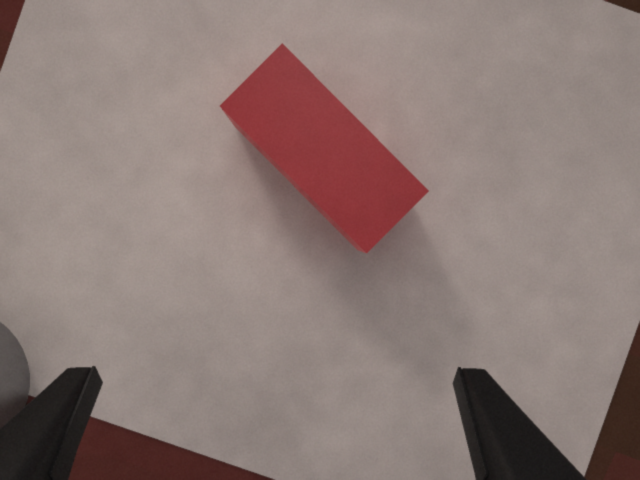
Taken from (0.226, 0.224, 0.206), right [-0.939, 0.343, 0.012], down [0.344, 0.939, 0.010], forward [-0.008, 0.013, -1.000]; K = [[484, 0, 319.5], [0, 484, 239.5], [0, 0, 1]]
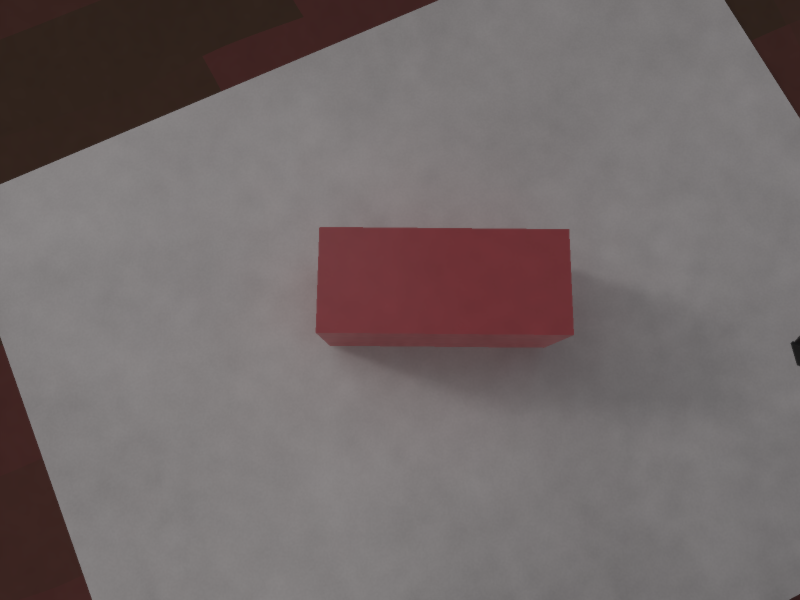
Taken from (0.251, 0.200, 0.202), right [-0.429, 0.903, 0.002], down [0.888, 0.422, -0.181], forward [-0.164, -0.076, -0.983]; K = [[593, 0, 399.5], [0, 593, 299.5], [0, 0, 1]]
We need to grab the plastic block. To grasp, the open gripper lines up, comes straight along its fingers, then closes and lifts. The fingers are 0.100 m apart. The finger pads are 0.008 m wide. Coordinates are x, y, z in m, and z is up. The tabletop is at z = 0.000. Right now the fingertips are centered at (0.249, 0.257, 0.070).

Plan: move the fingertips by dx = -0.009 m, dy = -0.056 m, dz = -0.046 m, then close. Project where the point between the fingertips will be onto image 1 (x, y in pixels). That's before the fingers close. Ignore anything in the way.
(258, 191)

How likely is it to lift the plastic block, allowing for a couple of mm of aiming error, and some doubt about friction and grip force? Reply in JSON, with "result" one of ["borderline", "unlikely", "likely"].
{"result": "unlikely"}
